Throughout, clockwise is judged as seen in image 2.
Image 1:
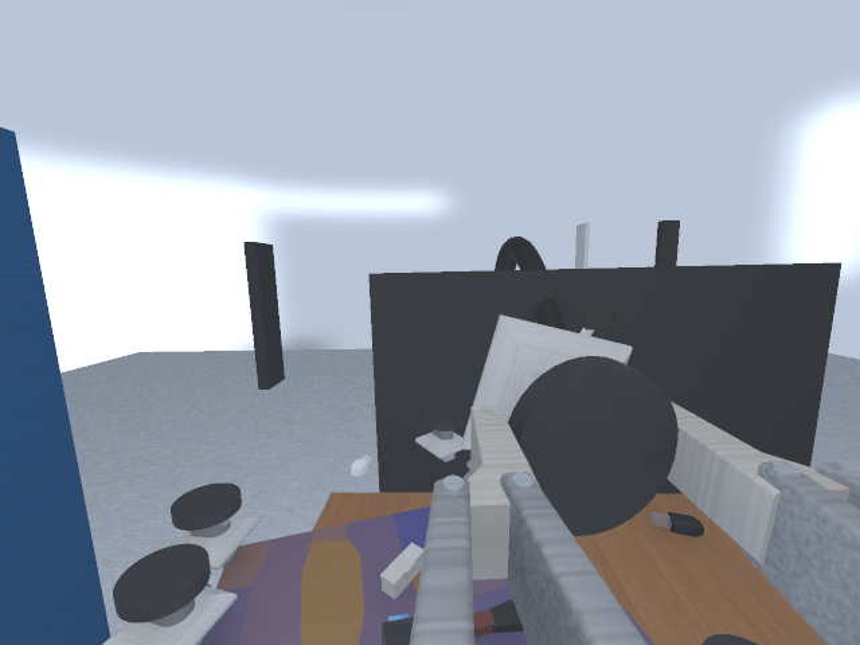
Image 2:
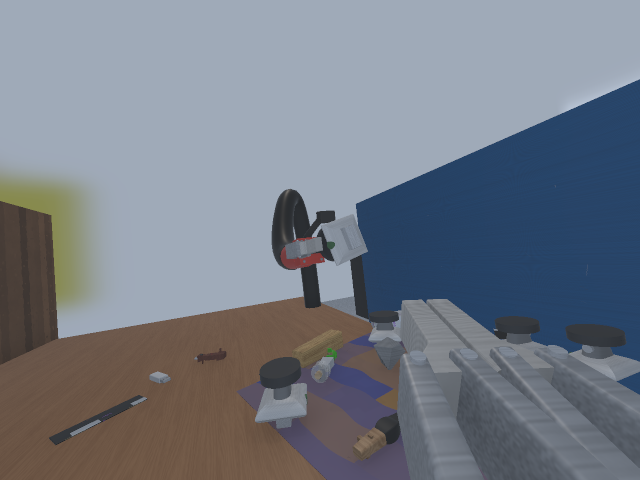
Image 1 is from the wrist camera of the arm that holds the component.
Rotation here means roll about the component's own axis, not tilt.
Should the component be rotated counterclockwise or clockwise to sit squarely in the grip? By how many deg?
Clockwise, 15 degrees
